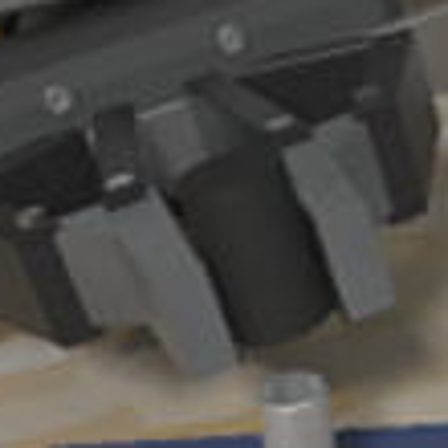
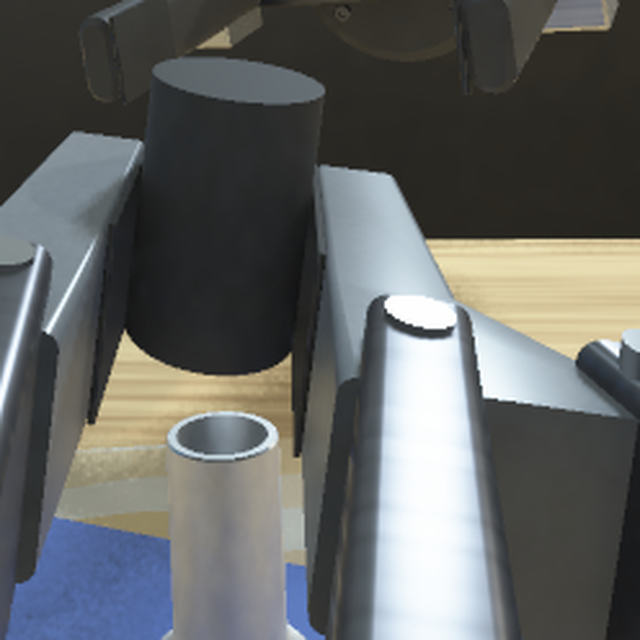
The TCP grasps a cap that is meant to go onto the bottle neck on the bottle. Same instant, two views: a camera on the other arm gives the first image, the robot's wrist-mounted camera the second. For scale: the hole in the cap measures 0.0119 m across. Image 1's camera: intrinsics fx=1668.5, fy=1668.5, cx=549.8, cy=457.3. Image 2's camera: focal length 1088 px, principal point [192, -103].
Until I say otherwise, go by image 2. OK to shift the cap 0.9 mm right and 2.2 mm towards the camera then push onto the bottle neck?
No. That move goes the wrong way. Swing the cap's top 9° left and 8° away from the camera, pivoting on its leading end. Move the cap 0.9 mm right and 2.2 mm away from the camera. Then slide it straight on.
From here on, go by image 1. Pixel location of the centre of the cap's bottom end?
[283, 321]
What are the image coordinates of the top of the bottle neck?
[291, 388]
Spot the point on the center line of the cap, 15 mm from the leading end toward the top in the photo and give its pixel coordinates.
[250, 232]
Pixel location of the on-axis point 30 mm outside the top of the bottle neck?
[264, 210]
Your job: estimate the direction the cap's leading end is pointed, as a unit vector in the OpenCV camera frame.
[0.24, 0.83, 0.50]
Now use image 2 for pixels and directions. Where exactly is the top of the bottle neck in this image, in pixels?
[222, 434]
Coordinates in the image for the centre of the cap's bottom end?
[208, 333]
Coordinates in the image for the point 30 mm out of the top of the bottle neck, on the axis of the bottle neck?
[208, 124]
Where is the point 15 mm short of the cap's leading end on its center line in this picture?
[226, 182]
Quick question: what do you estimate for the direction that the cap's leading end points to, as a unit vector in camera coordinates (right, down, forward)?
[-0.11, 0.99, 0.08]
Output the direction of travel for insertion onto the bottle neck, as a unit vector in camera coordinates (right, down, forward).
[0.04, 1.00, -0.06]
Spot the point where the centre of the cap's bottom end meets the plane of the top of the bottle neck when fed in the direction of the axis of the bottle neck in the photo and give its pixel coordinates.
[213, 444]
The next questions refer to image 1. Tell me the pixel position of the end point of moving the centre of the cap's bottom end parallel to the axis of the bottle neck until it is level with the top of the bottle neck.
[292, 380]
